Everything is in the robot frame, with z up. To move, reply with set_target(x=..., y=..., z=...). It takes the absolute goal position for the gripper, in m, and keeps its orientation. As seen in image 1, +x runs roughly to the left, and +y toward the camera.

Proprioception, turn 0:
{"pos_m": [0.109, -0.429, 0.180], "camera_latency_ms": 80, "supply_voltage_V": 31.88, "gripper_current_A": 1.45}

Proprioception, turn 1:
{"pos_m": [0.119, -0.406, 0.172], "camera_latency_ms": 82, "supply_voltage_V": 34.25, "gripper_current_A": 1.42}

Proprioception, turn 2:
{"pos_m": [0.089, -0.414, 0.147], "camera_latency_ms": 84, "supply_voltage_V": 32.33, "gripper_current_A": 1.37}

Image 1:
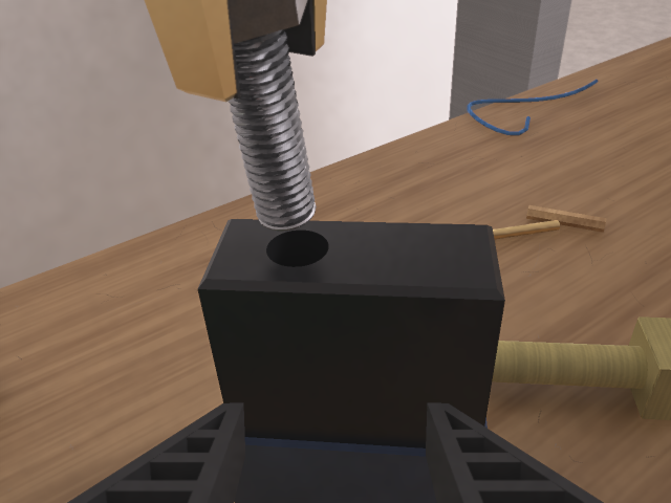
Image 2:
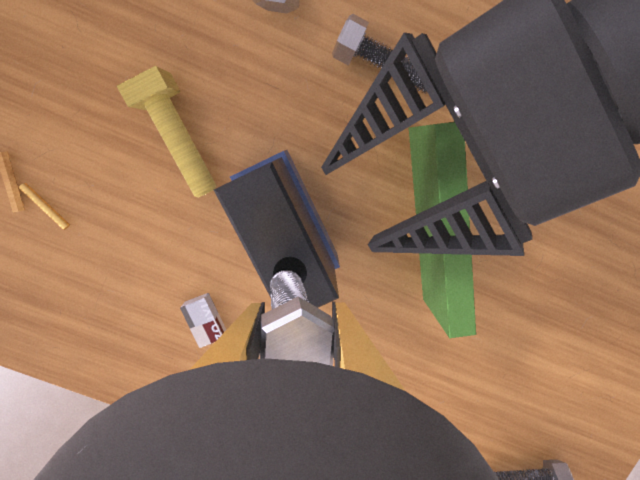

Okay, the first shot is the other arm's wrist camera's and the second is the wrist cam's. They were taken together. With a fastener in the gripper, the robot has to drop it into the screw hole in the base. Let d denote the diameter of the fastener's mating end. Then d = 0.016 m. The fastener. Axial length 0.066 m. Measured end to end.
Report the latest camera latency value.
84 ms
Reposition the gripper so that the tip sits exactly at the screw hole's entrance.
set_target(x=0.087, y=-0.411, z=0.138)
